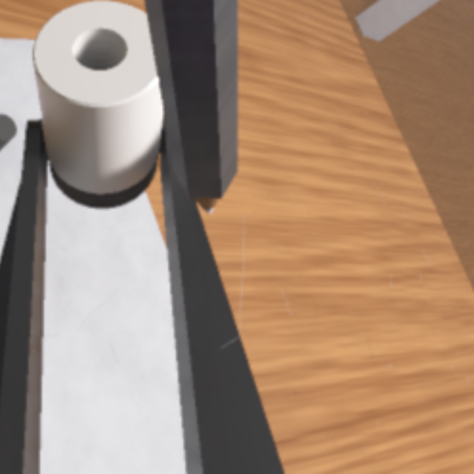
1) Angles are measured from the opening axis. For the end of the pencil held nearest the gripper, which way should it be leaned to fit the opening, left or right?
right
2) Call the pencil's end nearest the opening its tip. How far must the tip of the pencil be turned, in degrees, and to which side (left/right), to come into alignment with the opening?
8 degrees, left
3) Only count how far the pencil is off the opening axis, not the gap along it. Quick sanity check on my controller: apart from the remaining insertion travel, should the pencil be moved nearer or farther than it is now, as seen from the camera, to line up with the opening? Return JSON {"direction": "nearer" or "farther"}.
{"direction": "farther"}
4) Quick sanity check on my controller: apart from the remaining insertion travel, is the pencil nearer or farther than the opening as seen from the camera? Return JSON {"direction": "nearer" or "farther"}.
{"direction": "nearer"}
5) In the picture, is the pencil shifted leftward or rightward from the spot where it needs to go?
It's shifted rightward.
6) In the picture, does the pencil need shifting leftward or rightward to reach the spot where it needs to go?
It needs shifting leftward.
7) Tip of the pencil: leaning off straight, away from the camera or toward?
Away
